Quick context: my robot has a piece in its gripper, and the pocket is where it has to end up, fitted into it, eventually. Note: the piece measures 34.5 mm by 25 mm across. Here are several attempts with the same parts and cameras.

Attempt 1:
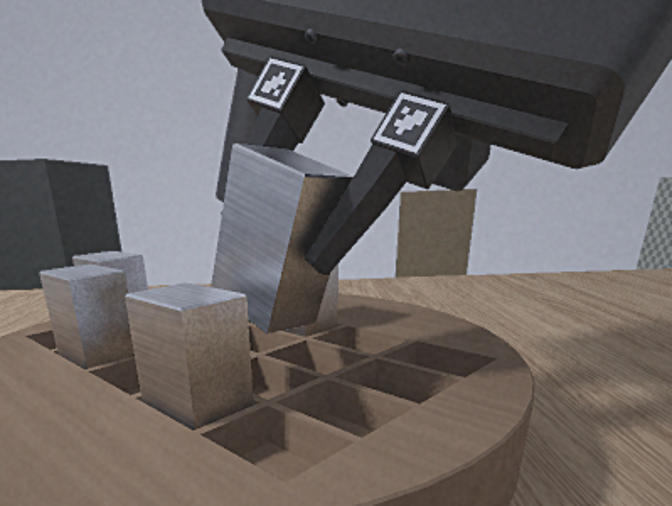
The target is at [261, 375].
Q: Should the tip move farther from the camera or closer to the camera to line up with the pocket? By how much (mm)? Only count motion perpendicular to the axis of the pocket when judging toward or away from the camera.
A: Closer, 2.2 mm
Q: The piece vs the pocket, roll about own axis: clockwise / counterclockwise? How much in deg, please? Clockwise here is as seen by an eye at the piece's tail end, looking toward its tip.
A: Clockwise, 1°
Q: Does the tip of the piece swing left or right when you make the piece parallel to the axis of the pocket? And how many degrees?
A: Right, 14°
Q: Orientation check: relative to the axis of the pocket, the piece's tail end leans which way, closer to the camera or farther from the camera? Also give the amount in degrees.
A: Closer, 12°

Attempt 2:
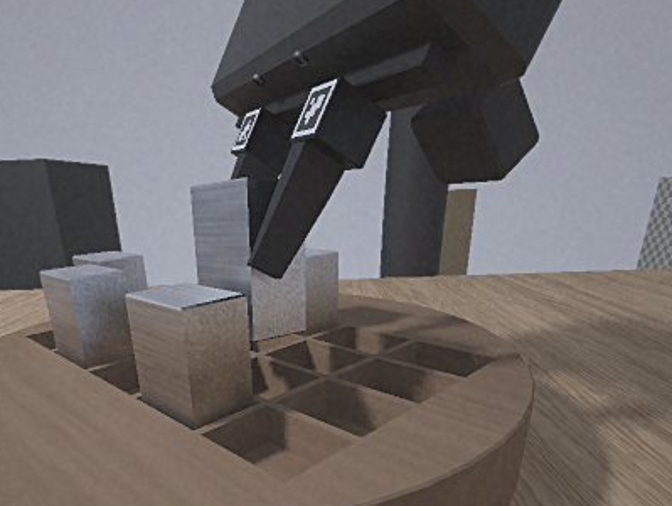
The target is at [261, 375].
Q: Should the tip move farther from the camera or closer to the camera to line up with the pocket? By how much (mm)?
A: Closer, 2.0 mm
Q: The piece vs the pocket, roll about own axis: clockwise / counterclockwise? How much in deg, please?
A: Clockwise, 3°
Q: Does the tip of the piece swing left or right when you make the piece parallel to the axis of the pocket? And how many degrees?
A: Right, 1°
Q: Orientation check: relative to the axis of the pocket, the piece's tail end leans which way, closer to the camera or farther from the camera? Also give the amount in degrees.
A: Farther, 4°

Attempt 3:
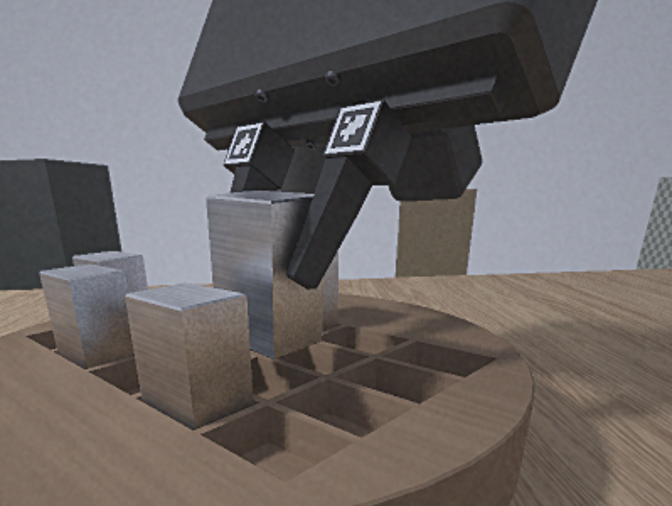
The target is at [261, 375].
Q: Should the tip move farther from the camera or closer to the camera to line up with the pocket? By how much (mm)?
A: Closer, 2.7 mm
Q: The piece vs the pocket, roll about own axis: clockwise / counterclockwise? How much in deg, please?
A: Clockwise, 1°
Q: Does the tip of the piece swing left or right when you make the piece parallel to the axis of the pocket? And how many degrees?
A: Right, 1°
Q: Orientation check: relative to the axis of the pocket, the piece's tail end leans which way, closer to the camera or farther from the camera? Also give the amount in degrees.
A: Closer, 4°

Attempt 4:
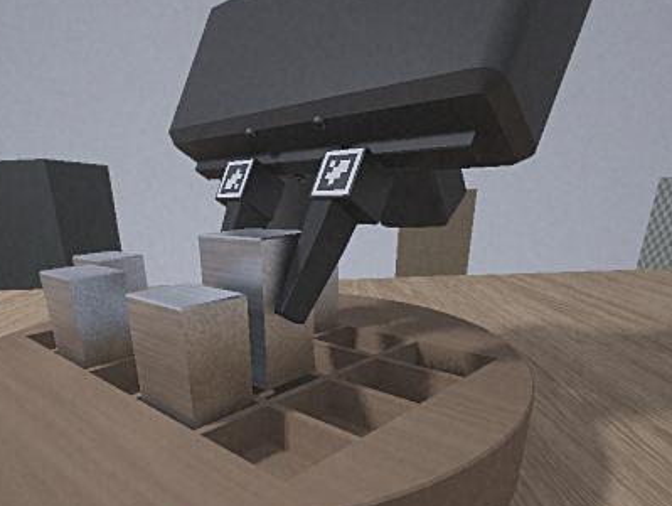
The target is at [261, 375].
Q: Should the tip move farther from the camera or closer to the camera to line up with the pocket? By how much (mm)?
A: 0.0 mm
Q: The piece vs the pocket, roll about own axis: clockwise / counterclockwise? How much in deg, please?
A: 0°
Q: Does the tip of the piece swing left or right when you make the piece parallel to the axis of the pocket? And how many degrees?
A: 0°
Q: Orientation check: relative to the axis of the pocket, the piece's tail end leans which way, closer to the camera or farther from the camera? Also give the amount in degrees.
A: 0°

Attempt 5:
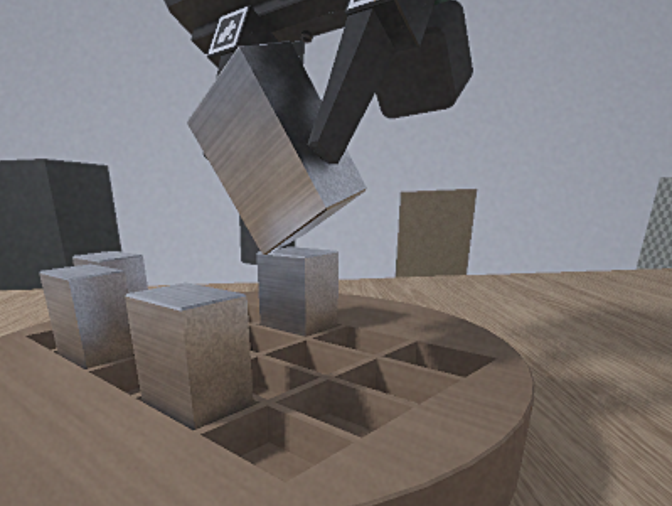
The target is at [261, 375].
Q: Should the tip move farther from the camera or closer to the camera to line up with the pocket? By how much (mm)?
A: Closer, 1.2 mm
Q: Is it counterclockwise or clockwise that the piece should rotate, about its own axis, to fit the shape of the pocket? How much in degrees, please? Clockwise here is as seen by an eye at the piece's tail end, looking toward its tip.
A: Clockwise, 4°
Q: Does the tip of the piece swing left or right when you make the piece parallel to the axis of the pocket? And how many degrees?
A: Left, 29°
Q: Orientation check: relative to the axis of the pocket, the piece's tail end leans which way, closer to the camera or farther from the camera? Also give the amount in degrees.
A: Farther, 11°

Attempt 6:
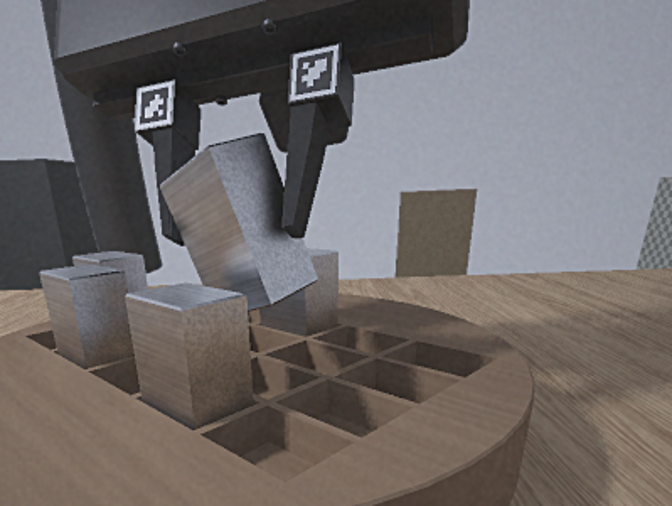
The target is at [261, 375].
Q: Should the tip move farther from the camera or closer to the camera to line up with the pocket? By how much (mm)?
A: Closer, 2.3 mm
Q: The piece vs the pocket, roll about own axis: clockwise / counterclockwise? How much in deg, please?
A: 0°
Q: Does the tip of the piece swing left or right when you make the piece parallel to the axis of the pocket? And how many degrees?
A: Left, 20°
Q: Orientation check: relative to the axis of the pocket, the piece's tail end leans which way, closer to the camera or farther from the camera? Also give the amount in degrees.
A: Farther, 6°

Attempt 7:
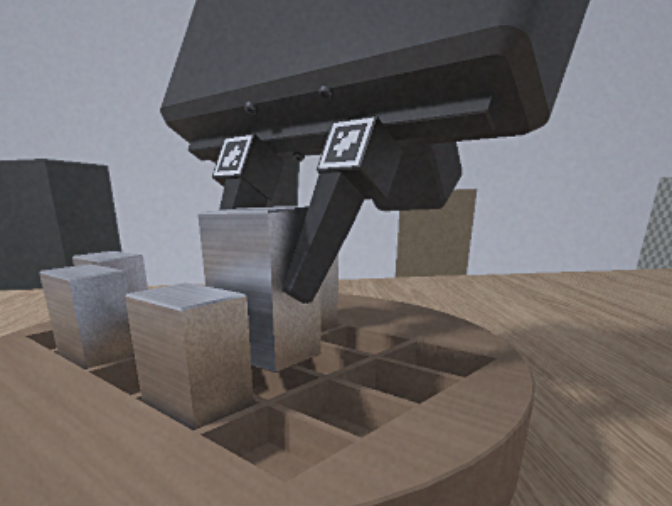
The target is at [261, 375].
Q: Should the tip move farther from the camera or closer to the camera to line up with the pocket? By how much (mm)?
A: Farther, 3.7 mm
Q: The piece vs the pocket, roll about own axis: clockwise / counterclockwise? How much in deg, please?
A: Counterclockwise, 3°
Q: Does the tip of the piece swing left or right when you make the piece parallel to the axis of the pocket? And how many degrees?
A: Left, 1°
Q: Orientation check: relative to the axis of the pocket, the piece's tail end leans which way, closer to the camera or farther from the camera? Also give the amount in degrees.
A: Farther, 1°

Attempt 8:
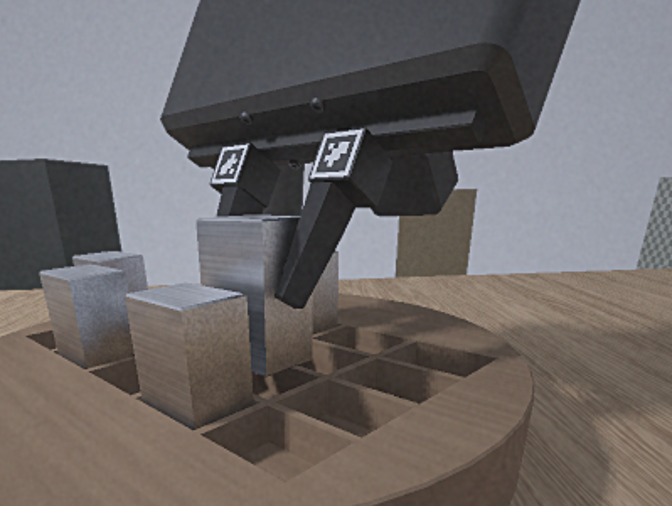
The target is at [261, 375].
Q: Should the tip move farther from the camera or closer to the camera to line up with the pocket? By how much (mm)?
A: Farther, 0.2 mm
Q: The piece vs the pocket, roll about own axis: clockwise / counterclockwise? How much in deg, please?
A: Counterclockwise, 2°
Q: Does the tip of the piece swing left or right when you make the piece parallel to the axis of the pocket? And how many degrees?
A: Right, 1°
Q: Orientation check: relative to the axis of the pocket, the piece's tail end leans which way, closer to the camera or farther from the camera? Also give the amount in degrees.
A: Farther, 1°
